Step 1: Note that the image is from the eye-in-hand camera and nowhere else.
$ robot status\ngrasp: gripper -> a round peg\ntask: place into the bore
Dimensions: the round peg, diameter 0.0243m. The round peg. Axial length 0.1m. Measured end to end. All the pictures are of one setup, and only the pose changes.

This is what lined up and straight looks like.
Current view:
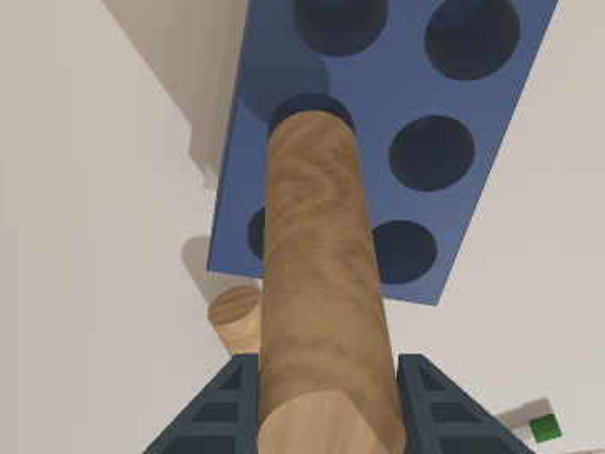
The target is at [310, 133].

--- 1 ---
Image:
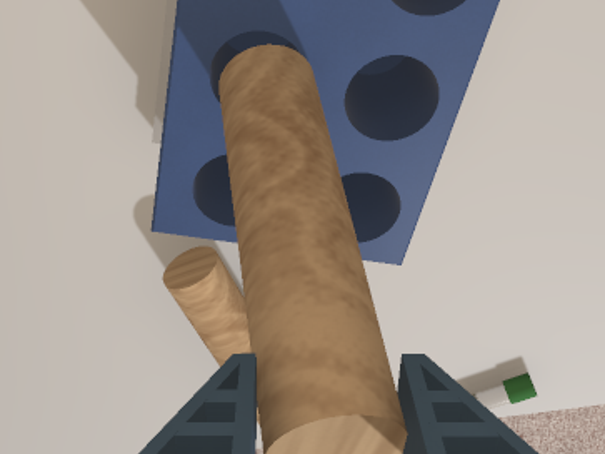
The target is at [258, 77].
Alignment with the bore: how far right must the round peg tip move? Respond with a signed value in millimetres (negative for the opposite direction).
-2.2
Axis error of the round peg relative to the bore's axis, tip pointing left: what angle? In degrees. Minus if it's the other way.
+6
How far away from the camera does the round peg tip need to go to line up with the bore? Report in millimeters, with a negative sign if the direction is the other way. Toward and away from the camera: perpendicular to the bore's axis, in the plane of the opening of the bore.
-1.0
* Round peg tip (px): [266, 85]
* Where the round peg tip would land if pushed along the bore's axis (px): [266, 80]
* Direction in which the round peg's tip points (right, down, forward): [-0.12, -0.74, 0.66]
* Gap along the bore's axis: 2.9 mm

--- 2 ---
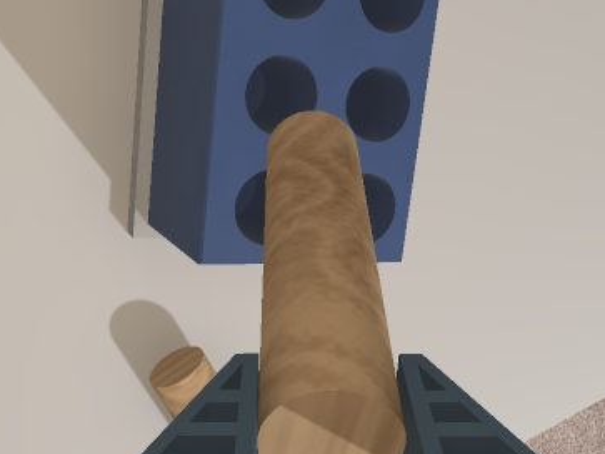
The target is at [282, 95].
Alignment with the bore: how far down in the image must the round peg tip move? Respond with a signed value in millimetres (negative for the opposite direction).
-13.6
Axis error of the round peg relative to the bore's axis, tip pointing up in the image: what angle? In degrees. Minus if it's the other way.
+25
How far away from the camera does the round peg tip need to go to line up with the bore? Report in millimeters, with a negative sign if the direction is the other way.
+4.4
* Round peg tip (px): [312, 151]
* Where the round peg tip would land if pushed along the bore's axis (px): [259, 136]
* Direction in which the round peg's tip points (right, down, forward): [0.01, -0.57, 0.82]
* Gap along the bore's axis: 35.4 mm

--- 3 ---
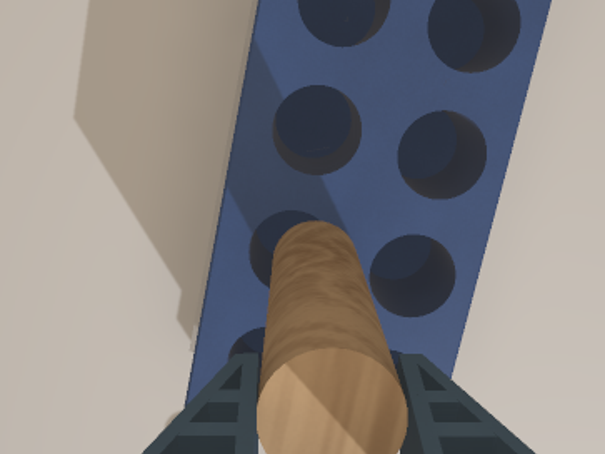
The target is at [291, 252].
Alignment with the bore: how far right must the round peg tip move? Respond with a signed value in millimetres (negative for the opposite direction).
-6.7
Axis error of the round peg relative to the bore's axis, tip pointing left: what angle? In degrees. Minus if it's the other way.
0
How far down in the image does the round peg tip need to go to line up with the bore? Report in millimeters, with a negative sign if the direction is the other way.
-2.7
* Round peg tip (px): [315, 262]
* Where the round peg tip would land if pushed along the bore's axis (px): [315, 262]
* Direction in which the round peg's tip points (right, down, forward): [0.02, -0.23, 0.97]
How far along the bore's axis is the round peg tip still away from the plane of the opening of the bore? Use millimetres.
Hard to tell from nearly end-on: about 0 to 5 mm. A side view would help.

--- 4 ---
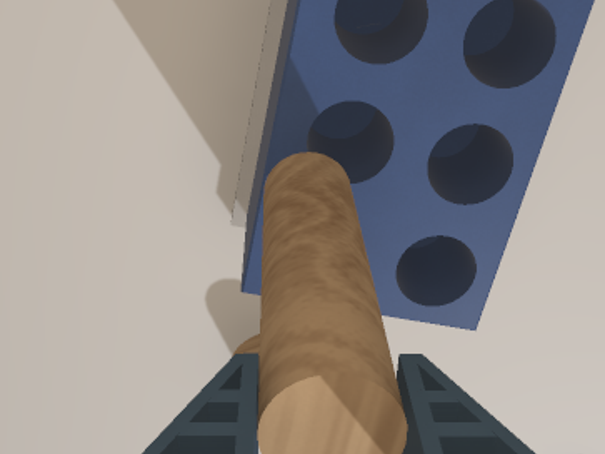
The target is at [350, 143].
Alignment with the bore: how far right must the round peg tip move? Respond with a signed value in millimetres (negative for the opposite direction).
+14.3
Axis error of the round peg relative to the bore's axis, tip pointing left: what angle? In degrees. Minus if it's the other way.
0
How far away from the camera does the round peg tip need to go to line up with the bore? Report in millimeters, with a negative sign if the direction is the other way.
-8.6
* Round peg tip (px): [307, 193]
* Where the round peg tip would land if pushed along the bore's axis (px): [306, 180]
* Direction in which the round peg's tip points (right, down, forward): [-0.01, -0.45, 0.89]
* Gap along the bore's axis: 10.1 mm

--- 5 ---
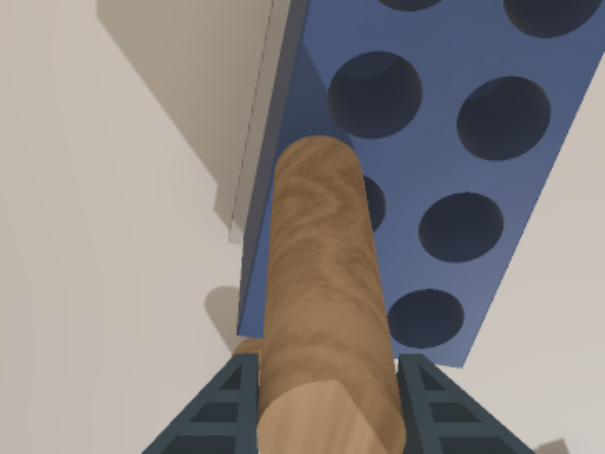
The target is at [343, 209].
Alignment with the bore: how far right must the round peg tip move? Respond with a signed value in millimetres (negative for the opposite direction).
+6.1
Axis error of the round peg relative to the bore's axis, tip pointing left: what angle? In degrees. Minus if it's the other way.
-1
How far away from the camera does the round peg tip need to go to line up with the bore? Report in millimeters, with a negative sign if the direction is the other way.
+13.2
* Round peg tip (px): [318, 176]
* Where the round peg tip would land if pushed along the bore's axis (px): [317, 171]
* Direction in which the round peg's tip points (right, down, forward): [0.03, -0.50, 0.87]
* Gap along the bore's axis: 2.9 mm

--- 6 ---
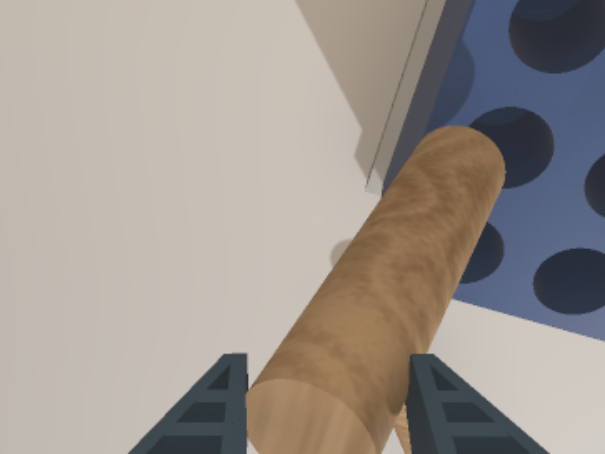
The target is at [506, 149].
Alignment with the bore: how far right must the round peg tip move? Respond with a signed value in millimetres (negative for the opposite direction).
+12.8
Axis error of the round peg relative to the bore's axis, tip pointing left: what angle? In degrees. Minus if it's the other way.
-15
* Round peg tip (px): [458, 168]
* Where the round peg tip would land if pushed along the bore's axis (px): [457, 147]
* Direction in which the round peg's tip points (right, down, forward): [0.42, -0.51, 0.75]
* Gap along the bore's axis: 12.1 mm

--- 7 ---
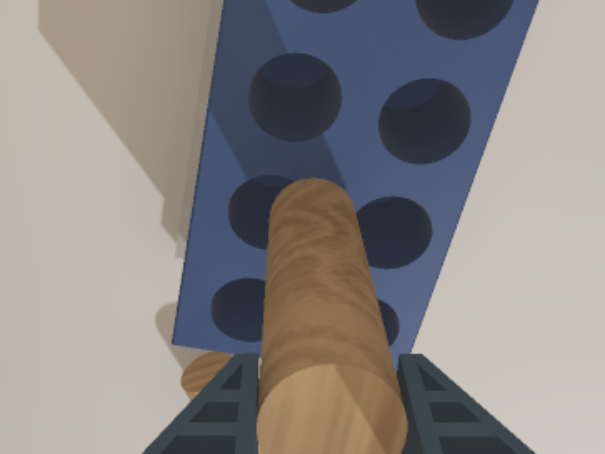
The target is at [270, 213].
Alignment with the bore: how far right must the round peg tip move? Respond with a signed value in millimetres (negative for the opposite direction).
-11.9
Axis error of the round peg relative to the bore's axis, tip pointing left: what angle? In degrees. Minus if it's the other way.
0
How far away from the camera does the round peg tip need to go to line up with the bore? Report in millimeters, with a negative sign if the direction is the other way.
+0.4
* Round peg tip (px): [312, 219]
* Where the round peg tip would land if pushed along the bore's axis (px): [312, 211]
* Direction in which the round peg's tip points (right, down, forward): [0.01, -0.37, 0.93]
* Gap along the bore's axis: 4.4 mm
